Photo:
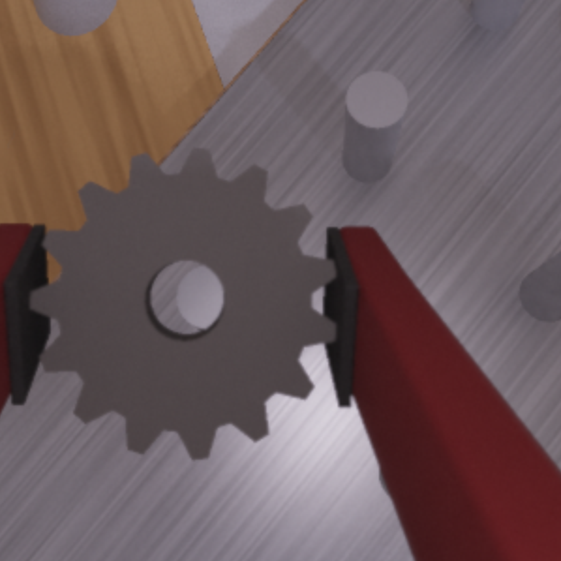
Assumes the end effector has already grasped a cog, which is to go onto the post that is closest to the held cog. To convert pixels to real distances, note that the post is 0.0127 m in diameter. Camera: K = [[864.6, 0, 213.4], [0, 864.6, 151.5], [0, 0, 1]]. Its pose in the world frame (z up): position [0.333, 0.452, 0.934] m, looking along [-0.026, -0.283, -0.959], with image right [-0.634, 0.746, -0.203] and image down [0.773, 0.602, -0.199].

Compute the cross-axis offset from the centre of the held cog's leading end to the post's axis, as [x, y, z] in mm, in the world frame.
[-2.7, 0.0, -0.3]
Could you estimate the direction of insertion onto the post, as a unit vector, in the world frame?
[0.13, 0.00, -0.99]
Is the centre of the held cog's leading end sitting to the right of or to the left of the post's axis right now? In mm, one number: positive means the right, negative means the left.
-1.8
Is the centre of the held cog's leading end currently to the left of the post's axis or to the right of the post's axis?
left
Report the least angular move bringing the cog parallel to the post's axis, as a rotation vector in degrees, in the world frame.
[12, -3, 2]
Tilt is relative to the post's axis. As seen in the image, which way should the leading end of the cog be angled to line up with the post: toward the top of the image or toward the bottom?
bottom
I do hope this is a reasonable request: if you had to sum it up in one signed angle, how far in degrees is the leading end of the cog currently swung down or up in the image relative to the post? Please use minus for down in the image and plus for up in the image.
+10°
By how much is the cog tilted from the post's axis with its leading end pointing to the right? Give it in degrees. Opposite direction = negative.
-7
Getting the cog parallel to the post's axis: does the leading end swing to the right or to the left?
right
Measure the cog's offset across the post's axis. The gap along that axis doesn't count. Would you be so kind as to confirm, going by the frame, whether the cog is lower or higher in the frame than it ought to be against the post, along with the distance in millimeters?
Lower, 2.1 mm
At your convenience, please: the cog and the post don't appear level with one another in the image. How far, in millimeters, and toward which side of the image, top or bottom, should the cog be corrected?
Toward the top, 2.1 mm
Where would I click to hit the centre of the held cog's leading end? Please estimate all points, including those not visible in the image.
(187, 296)
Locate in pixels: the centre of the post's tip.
(207, 296)
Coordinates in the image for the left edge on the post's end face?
(176, 297)
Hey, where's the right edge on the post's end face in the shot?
(239, 296)
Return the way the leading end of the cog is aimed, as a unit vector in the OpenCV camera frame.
[0.00, 0.12, 0.99]
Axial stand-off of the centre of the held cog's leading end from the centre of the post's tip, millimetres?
Hard to tell when looking along the axis: roughly 0 to 19 mm. A look from the side would settle it.
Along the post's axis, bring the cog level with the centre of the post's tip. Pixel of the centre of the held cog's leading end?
(198, 307)
